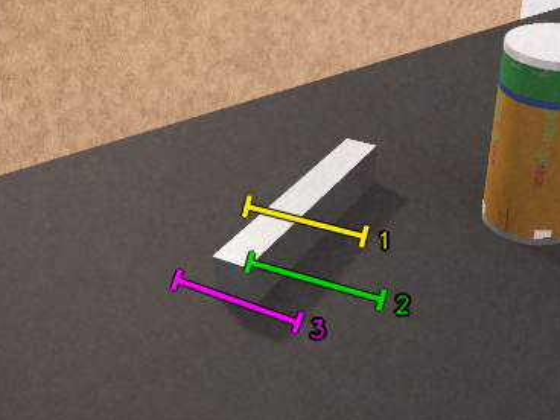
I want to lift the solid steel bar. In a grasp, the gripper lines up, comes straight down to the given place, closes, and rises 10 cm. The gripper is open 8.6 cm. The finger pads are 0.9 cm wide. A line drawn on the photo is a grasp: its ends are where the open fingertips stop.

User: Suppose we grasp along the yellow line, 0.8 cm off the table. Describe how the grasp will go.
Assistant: It's held firmly, and lifts cleanly.
